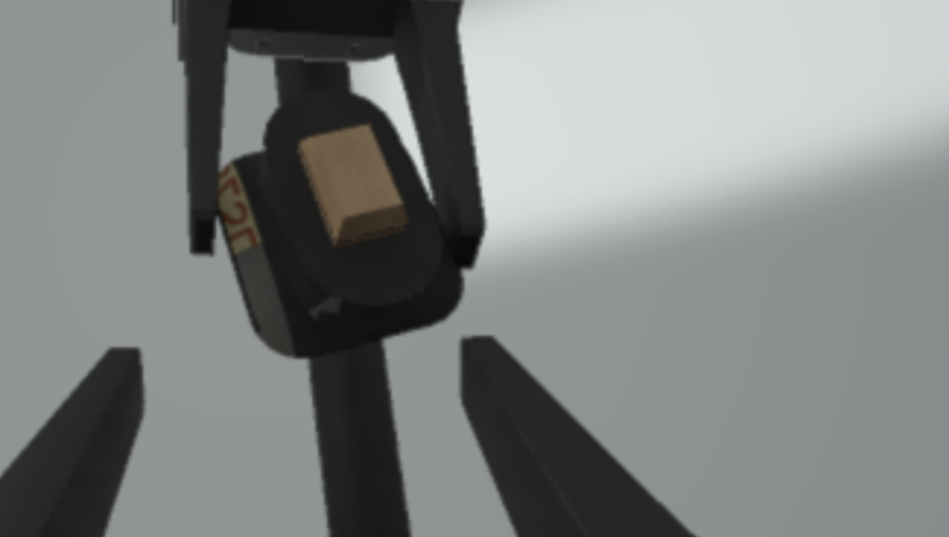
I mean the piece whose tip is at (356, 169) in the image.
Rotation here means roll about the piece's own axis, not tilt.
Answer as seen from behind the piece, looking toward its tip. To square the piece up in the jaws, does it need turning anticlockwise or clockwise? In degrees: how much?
18.4° anticlockwise
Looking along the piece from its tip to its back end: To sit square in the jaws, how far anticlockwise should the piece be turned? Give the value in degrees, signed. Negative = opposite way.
-18.4
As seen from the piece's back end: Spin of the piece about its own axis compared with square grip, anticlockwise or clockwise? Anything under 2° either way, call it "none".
Clockwise
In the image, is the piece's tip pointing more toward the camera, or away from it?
Toward
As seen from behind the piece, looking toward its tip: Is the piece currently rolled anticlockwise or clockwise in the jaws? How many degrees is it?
18.4° clockwise
